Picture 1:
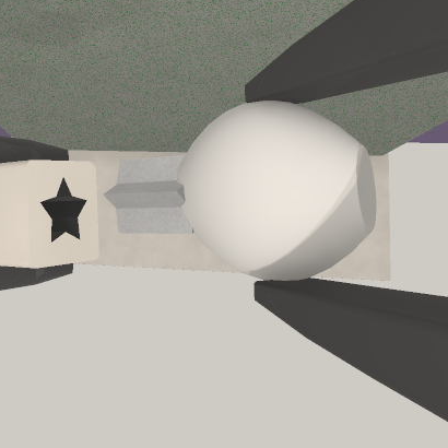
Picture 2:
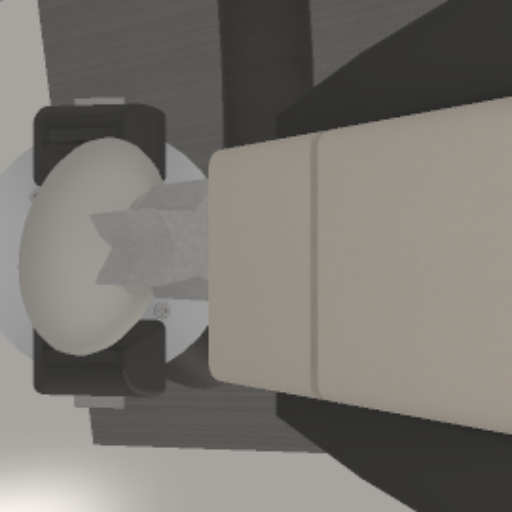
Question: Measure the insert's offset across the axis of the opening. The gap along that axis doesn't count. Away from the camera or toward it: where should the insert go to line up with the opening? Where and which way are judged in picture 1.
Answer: Toward it
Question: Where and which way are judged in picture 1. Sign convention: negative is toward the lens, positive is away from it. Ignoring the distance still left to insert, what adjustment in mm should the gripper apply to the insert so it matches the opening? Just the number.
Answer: -2
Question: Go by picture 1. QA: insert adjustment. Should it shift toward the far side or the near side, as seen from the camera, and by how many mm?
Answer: Near side, 2 mm
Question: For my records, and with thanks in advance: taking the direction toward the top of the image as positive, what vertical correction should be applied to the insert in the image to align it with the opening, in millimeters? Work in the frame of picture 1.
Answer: -4 mm
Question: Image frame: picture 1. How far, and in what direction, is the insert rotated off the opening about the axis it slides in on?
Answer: 12 degrees counterclockwise
